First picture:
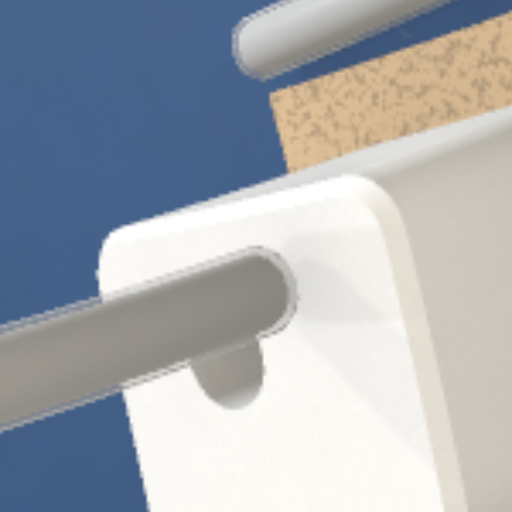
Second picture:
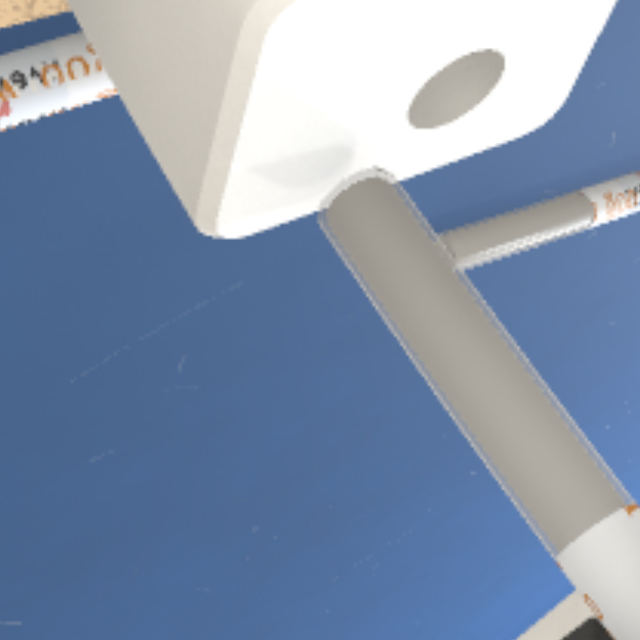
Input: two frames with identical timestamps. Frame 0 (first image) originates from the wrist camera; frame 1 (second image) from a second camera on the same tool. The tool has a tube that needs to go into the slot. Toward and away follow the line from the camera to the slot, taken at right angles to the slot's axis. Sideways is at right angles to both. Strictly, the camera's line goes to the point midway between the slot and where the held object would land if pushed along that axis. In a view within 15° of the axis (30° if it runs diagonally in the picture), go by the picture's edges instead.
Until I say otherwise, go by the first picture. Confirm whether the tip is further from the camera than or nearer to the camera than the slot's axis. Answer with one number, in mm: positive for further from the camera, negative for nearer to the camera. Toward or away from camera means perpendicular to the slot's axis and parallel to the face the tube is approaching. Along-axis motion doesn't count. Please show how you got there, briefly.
The first picture: tip at [268, 287], slot at [224, 356]
The second picture: tip at [352, 194], slot at [457, 90]
Let g be the gap along the axis, d the offset away from the first picture's camera, and s the offset downward in the first picture
s ≈ -5.8 mm
In the first picture it looks -7.2 mm out along the axis: 0.77 g + 0.63 d + 0.01 s = -7.2
In the second picture it looks -16.9 mm across the axis (right is positive): 0.88 d + 0.47 s = -16.9
Solving: g = 3.9 mm, d = -16.1 mm
Final answer: -16.1
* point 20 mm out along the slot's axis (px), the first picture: [95, 405]
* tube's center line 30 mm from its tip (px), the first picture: [54, 361]
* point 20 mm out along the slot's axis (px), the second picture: [554, 217]
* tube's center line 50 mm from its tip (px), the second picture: [609, 549]
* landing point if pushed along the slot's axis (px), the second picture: [335, 169]
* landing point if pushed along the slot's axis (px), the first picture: [293, 278]
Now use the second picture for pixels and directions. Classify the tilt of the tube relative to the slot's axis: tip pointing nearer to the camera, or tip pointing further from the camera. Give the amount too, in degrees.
nearer, 1°
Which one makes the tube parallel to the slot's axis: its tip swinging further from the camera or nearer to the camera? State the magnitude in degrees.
further, 1°
